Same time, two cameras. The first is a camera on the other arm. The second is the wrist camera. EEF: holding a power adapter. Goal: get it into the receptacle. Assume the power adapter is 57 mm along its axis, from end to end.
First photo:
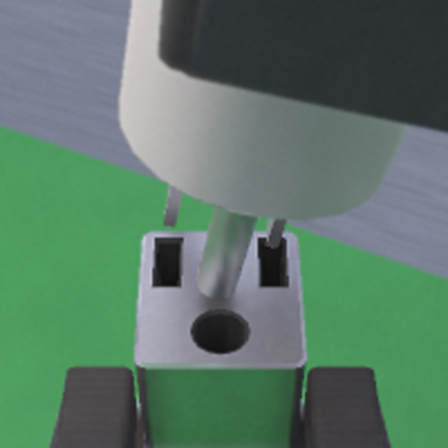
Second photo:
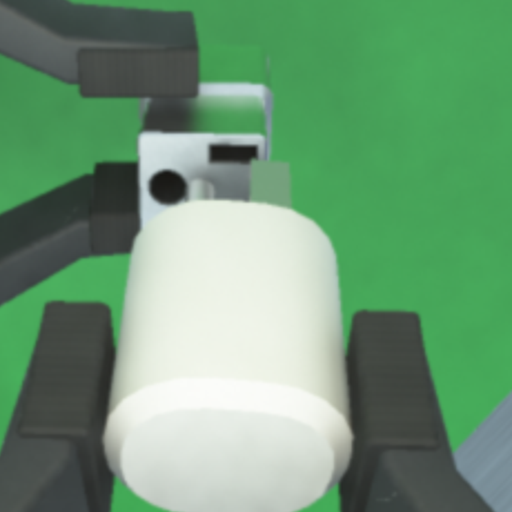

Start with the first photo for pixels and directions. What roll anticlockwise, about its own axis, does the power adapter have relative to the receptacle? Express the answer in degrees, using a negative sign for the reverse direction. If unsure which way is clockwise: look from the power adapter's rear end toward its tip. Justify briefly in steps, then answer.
Across its tip, its midline runs from [160, 239] to [276, 261]
Matched to the receptacle, that would run from [160, 242] to [276, 258]
So it's rolled about 4° clockwise
=> -4

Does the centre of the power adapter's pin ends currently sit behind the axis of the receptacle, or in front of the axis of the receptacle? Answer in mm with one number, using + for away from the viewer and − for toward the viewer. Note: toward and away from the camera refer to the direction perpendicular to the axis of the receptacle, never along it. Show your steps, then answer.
The first photo: tip at [219, 250], receptacle at [220, 293]
The second photo: tip at [235, 191], receptacle at [201, 188]
Let g be the gap along the axis, d the offset away from the first photo's camera, and s the offset to the right in the first photo
s ≈ -0.2 mm
In the first photo it looks 5.1 mm out along the axis: 0.68 g + 0.73 d = 5.1
In the second photo it looks 5.6 mm across the axis (right is positive): 1.0 d + 0.06 s = 5.6
Solving: g = 1.5 mm, d = 5.6 mm
=> 5.6

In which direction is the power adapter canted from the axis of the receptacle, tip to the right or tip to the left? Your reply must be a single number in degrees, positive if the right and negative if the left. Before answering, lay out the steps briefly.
Tip at [219, 250]
20 mm back along its center line: [256, 114]
If it were straight, that would be at [218, 109]
The difference has a component of 38.0 px to the right
At about 9.76 px/mm, that's 38.0 / 9.76 = 3.9 mm
Its rear end leans asin(3.9 / 20) = 11° that way, so its tip points to the left
=> -11

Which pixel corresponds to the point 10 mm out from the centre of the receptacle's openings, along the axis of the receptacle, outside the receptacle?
[220, 230]

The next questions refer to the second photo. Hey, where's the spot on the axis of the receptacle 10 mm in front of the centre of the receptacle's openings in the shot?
[200, 215]

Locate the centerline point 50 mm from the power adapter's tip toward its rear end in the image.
[228, 425]

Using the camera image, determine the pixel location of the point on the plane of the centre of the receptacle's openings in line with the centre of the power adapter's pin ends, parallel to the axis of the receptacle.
[235, 188]

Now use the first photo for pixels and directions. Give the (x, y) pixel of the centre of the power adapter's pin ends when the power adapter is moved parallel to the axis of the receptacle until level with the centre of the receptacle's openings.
[219, 259]
